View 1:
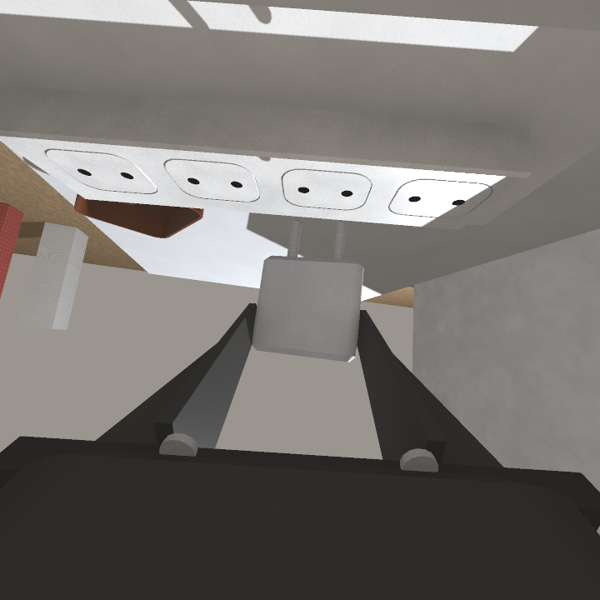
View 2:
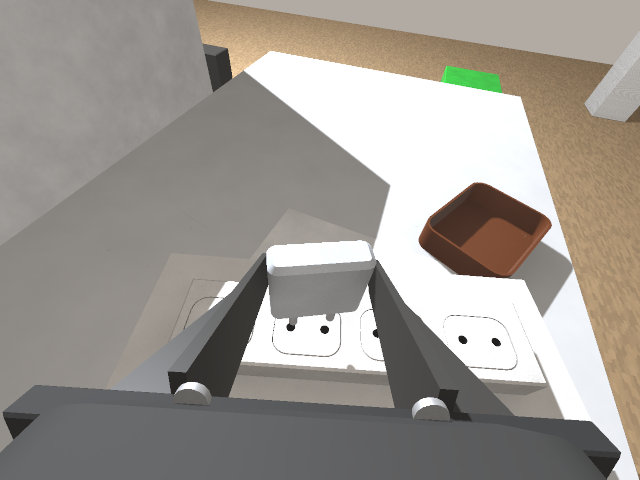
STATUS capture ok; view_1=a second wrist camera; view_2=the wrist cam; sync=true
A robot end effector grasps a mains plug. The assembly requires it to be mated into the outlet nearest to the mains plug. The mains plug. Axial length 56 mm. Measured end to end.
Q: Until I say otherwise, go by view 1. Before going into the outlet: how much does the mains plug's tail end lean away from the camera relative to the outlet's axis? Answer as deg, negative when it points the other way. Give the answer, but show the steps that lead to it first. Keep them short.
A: If it were straight, the mains plug would be seen about 65° from end-on
It's seen about 65° from end-on
Its tail end leans 65 - 65 = 0°
Answer: 0
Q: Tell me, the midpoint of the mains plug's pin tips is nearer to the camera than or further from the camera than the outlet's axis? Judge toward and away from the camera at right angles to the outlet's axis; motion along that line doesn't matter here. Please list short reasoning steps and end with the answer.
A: View 1: leading end at (318, 222), outlet at (325, 191)
View 2: leading end at (311, 319), outlet at (307, 328)
Let g be the gap along the axis, d the offset away from view 1's camera, and s the offset to the right in view 1
s ≈ -1.7 mm
In view 1 it looks 12.2 mm out along the axis: 0.86 g + 0.51 d = 12.2
In view 2 it looks 4.3 mm out along the axis: 0.4 g + 0.92 d = 4.3
Solving: g = 15.4 mm, d = -2.0 mm
Answer: Nearer
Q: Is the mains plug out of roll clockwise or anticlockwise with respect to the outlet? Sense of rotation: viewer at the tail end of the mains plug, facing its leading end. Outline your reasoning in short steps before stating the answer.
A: Across its leading end, its midline runs from (292, 221) to (346, 222)
Matched to the outlet, that would run from (291, 219) to (346, 225)
So it's rolled about 12° anticlockwise
Answer: Anticlockwise
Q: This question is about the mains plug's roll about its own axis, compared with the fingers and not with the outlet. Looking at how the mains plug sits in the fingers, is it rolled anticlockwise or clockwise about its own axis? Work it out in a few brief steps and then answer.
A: Across its leading end, its midline runs from (292, 221) to (346, 222)
Square in the fingers, that would run from (291, 219) to (346, 225)
So it's rolled about 12° anticlockwise
Answer: Anticlockwise
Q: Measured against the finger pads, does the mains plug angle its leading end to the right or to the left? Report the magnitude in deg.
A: 3° right
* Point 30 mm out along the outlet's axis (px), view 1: (319, 257)
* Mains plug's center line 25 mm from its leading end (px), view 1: (311, 279)
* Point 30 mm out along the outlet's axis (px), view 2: (309, 302)
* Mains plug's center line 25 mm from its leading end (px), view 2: (315, 295)
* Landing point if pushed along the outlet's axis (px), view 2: (310, 331)
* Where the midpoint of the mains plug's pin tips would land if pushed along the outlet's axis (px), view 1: (321, 189)
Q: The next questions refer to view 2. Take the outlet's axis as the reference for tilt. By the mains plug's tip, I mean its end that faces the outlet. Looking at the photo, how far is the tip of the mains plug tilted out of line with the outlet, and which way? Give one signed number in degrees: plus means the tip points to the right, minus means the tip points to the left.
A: -2°
